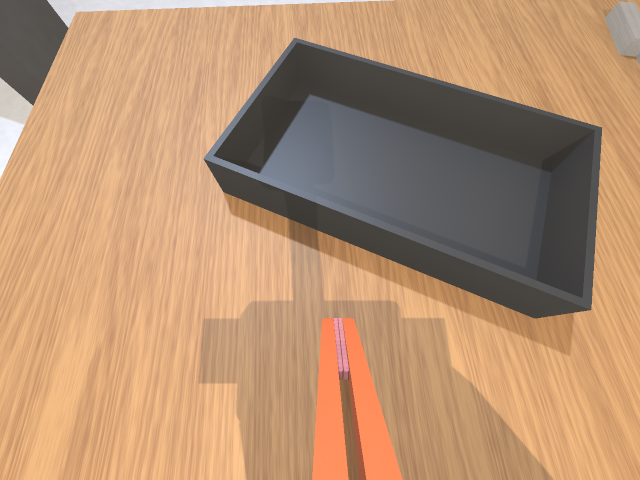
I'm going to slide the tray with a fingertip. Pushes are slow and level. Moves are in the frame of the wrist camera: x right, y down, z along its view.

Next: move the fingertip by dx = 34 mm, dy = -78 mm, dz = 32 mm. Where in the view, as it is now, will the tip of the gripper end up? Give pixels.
(387, 187)

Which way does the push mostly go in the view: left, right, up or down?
up

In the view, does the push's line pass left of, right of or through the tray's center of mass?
Through it

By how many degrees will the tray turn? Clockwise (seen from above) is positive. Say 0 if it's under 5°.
0
